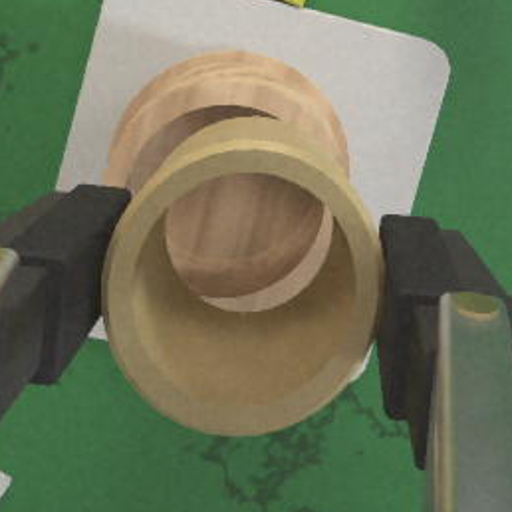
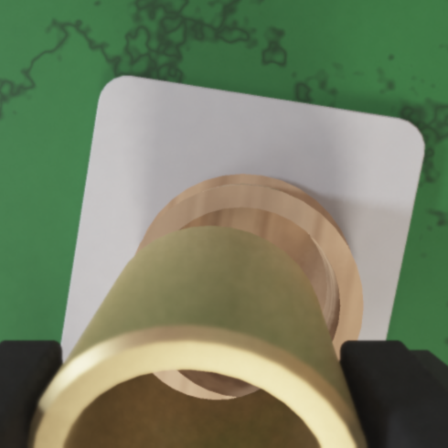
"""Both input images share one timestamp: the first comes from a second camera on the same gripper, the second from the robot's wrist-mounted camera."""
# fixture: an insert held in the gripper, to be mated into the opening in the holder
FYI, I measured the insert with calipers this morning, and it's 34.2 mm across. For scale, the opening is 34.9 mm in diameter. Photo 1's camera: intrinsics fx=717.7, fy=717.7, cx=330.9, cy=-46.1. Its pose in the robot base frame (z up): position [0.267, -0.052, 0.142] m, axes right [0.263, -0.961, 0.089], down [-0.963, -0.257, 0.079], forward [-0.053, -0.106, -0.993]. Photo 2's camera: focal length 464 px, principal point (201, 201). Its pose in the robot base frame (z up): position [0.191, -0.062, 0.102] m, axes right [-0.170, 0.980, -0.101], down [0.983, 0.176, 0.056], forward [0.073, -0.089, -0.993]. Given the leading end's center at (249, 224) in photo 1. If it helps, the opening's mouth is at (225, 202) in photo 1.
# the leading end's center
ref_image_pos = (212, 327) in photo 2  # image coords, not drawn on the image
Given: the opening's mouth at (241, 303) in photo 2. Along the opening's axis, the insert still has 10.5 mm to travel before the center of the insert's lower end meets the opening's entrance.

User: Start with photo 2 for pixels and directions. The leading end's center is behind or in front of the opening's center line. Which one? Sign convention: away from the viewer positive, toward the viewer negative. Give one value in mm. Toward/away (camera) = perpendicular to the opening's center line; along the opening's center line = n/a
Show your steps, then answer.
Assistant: Photo 2: leading end at (212, 327), opening at (241, 303)
Photo 1: leading end at (249, 224), opening at (225, 202)
Let g be the gap along the axis, d the offset away from photo 2's camera, and s the offset to the right in photo 2
s ≈ -4.2 mm
In photo 2 it looks 4.1 mm out along the axis: 0.27 g + 0.96 d + 0.09 s = 4.1
In photo 1 it looks 3.0 mm out along the axis: 0.4 g - 0.91 d - 0.08 s = 3.0
Solving: g = 10.5 mm, d = 1.7 mm
So: 1.7
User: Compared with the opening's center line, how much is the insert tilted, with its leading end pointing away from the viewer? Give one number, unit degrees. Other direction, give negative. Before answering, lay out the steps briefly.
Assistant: Leading end at (212, 327)
20 mm back along its center line: (201, 415)
If it were straight, that would be at (199, 383)
The difference has a component of 32.8 px away from the viewer
At about 8.25 px/mm, that's 32.8 / 8.25 = 4.0 mm
Its tail end leans asin(4.0 / 20) = 12° that way, so its leading end points toward the viewer
So: -12
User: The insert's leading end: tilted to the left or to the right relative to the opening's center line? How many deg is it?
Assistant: 2° left
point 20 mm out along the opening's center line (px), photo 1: (217, 259)
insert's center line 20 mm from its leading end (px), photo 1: (247, 261)
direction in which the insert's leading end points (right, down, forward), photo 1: [-0.10, 0.12, 0.99]
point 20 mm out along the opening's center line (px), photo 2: (239, 343)
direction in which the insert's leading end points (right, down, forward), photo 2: [0.09, -0.26, 0.96]
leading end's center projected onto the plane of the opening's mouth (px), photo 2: (217, 308)
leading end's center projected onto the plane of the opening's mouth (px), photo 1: (251, 197)
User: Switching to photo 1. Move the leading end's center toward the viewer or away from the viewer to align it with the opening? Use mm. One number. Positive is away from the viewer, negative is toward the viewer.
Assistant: 1.1
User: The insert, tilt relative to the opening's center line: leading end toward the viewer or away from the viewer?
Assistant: away
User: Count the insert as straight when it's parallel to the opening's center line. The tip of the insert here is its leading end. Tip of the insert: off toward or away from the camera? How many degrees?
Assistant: Away, 12°
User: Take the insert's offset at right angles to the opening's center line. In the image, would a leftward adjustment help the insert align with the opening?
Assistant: Yes
